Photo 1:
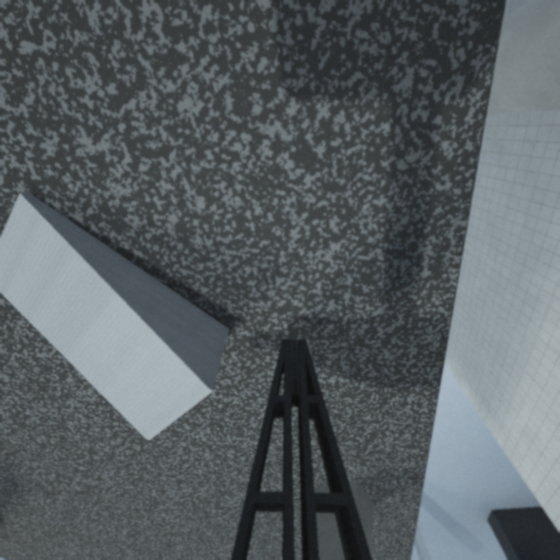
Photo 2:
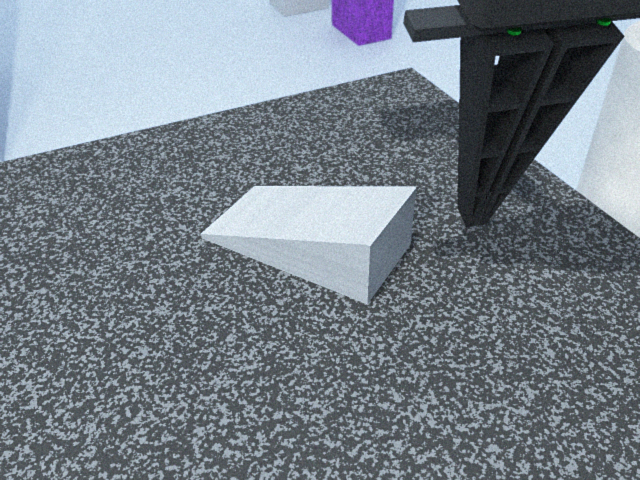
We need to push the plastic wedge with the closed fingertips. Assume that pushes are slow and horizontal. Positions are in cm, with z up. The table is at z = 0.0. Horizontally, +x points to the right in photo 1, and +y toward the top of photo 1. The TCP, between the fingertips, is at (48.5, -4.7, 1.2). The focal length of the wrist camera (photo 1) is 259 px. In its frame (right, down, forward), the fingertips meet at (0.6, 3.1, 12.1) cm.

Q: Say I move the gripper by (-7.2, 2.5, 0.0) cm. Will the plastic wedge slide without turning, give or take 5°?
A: No

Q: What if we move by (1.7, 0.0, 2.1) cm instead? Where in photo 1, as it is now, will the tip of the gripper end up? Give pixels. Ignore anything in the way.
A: (337, 385)

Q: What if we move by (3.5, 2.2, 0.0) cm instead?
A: (376, 309)
